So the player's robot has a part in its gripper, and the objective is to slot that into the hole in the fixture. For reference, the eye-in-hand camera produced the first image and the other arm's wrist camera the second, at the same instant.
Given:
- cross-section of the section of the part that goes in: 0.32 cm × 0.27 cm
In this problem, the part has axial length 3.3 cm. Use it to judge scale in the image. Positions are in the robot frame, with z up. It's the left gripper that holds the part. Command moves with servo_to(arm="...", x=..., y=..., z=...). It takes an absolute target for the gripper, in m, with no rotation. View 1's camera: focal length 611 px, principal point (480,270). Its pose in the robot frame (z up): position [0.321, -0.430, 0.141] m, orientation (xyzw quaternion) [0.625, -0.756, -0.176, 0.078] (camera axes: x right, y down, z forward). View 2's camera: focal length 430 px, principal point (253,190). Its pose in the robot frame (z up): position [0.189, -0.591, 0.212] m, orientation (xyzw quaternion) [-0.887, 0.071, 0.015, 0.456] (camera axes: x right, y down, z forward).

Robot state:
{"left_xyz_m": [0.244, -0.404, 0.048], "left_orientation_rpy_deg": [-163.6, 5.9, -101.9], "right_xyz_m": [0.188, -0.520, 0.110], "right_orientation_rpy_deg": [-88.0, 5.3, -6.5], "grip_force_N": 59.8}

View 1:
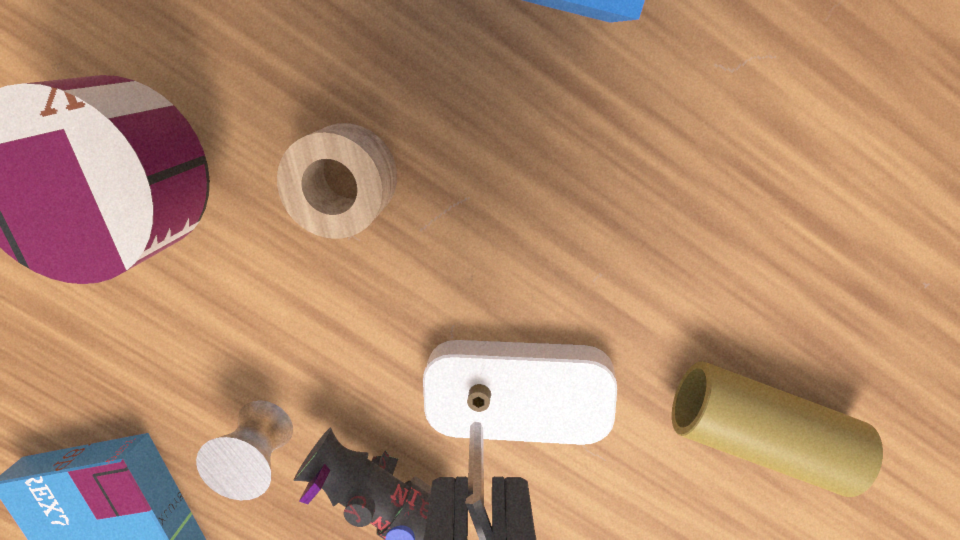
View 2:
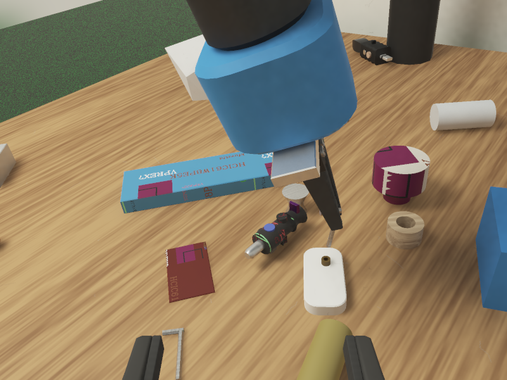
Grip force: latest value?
59.8 N
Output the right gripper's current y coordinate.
-0.520 m
